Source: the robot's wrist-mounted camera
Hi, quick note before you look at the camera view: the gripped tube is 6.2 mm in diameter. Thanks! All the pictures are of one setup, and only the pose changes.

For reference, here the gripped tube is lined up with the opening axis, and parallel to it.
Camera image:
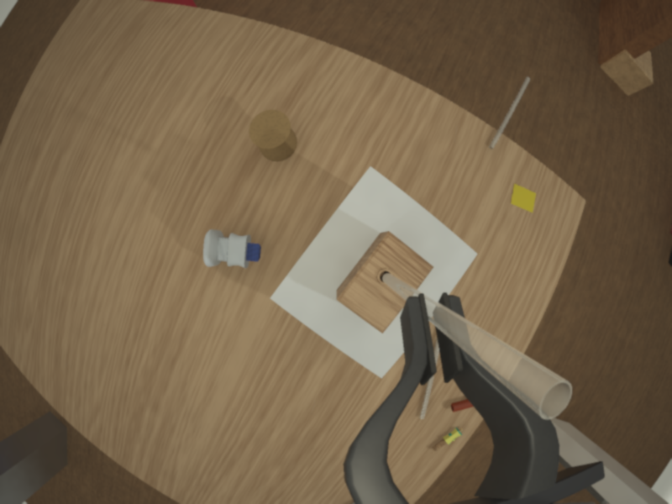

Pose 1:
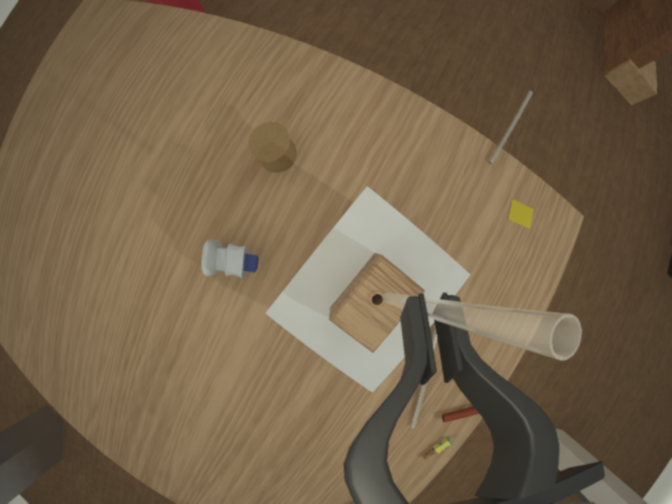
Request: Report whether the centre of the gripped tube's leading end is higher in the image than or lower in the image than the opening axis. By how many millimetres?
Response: higher, 3.5 mm
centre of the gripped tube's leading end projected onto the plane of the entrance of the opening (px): (384, 294)

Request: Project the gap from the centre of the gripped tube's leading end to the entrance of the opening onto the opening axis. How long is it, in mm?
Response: Unclear when looking along the axis: probably 3 to 23 mm. A look from the side would settle it.
